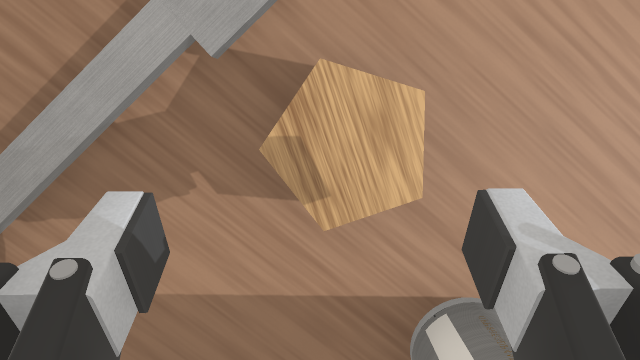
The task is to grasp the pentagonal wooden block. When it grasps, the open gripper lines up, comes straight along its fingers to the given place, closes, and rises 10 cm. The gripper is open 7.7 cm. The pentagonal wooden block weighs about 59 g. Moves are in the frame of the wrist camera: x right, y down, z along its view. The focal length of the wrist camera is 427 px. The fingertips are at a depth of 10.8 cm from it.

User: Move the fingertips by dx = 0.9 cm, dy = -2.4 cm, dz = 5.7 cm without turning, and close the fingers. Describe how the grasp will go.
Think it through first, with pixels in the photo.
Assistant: Open fingertips: [240, 145] and [440, 143]
Their height above the table: 2.5 cm
Way in: clear.
The fingers overlap it by 2.3 cm from their tips.
Width at the pads: 5.6 cm
Once gripped, the pads press on it head-on.
Weight: about 59 g
Center of mass: [345, 141]
The pads can hold that.
Answer: It's held firmly, and lifts cleanly.

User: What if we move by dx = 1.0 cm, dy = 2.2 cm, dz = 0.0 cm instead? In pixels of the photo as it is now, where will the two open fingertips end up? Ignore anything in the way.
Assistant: [203, 310] and [508, 307]
